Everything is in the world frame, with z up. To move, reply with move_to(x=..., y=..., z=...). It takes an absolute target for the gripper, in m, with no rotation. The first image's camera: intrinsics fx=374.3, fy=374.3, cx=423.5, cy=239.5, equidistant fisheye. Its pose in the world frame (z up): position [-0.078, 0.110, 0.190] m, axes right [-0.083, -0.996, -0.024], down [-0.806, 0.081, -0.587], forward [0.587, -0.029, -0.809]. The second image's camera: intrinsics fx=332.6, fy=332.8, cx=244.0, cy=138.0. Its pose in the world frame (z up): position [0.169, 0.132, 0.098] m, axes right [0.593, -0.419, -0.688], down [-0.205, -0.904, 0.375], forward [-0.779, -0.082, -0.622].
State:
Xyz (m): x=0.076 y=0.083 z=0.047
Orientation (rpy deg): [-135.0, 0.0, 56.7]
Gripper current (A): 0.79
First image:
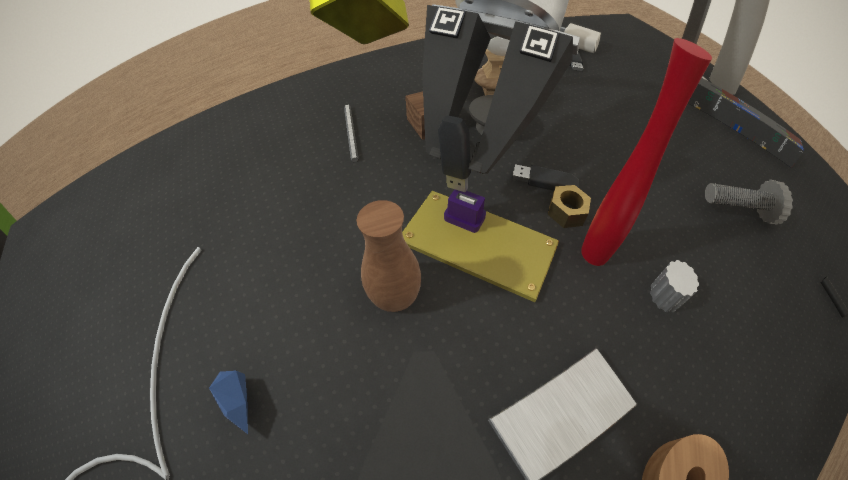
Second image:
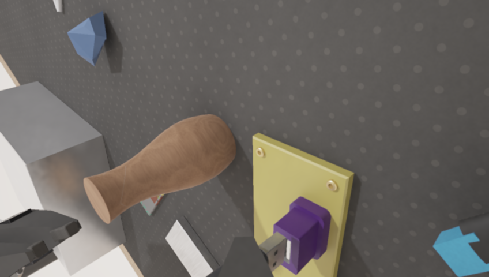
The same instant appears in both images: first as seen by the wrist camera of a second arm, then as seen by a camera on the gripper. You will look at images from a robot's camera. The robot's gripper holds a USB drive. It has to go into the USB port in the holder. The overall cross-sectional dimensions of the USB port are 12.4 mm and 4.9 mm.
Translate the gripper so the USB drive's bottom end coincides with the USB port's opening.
move_to(x=0.071, y=0.078, z=0.042)
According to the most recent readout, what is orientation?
[-135.0, 0.0, 56.7]
